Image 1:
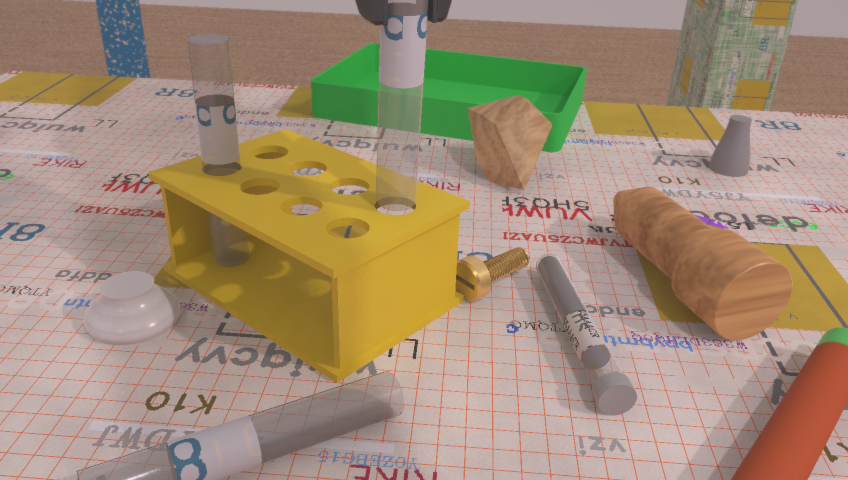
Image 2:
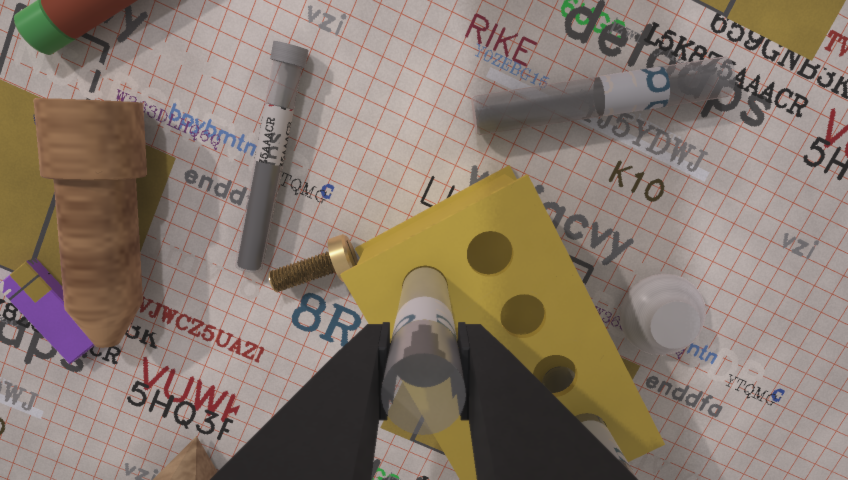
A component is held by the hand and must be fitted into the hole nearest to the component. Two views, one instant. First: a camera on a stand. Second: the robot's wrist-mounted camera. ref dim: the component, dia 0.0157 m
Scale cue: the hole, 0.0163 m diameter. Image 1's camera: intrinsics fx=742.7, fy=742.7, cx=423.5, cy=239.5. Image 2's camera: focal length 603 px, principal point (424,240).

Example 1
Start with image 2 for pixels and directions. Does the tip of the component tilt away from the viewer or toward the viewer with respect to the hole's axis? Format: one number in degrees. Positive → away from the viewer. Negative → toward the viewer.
+5

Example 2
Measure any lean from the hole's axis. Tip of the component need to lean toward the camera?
Yes
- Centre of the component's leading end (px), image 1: (395,201)
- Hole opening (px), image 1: (395,205)
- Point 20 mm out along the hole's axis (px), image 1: (396,158)
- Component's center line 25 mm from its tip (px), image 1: (398,143)
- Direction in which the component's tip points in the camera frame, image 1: [-0.06, 0.84, 0.54]
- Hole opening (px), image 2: (425,288)
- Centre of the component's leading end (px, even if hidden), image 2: (425,289)
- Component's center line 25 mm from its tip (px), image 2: (424,304)
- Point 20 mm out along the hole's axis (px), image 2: (425,304)
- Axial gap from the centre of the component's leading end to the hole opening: 1.8 mm
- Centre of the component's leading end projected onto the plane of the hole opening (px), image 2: (425,287)
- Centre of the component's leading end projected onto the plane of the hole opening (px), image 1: (395,205)
